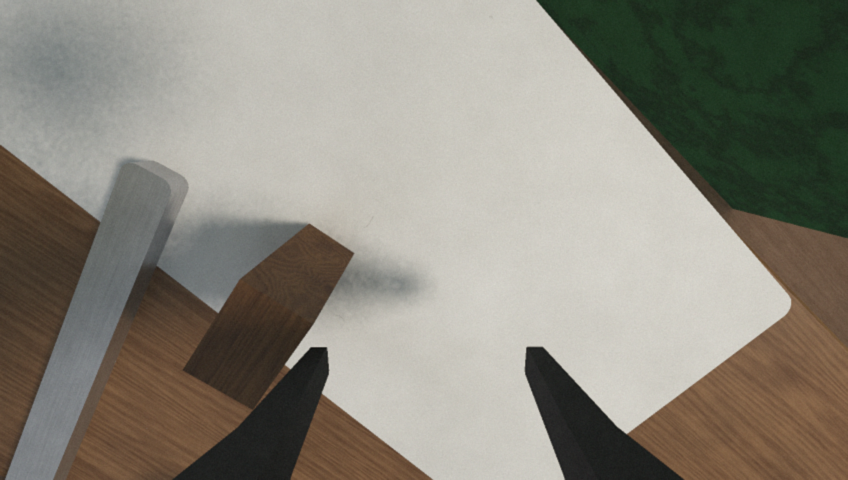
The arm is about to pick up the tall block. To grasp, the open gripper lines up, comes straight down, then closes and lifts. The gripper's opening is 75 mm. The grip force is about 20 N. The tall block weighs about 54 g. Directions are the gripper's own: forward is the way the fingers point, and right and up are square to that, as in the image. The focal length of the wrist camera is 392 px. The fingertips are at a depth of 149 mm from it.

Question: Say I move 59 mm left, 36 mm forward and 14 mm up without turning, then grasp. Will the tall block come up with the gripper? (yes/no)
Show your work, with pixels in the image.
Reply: Open fingertips: (216, 288) and (379, 288)
Their height above the table: 29 mm
Way in: clear.
The fingers overlap it by 49 mm from their tips.
Width at the pads: 38 mm
Once gripped, the pads press on it head-on.
Weight: about 54 g
Center of mass: (286, 299), 1 mm horizontally from the middle of where it's gripped
The pads can hold that.
Answer: yes

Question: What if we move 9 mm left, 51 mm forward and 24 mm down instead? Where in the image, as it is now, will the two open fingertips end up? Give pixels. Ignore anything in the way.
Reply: (336, 345) and (480, 345)

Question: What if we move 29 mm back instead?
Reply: (306, 411) and (548, 411)
